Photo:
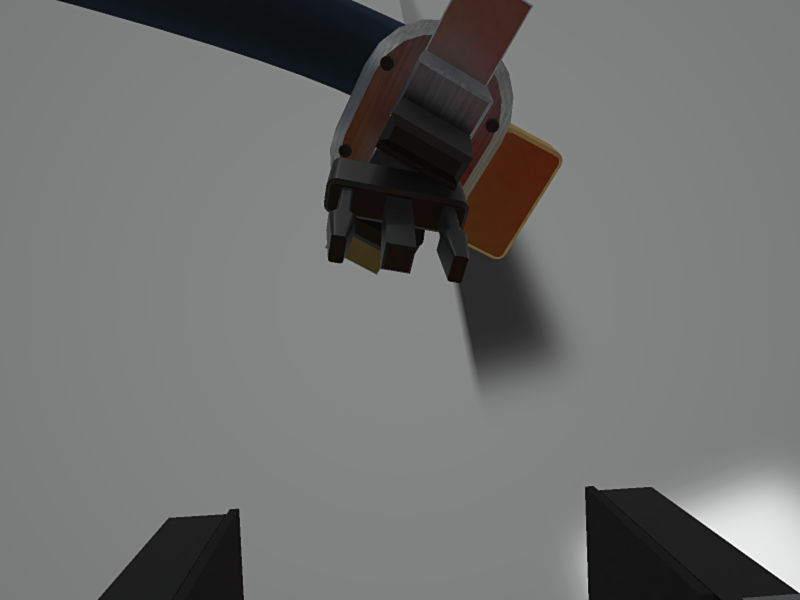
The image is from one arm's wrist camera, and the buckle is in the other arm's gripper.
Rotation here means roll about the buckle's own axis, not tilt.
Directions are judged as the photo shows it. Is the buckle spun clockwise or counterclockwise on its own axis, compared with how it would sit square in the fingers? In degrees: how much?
Counterclockwise, 17°
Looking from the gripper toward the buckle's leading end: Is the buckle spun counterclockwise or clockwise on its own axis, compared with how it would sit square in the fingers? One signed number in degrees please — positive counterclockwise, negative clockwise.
-17
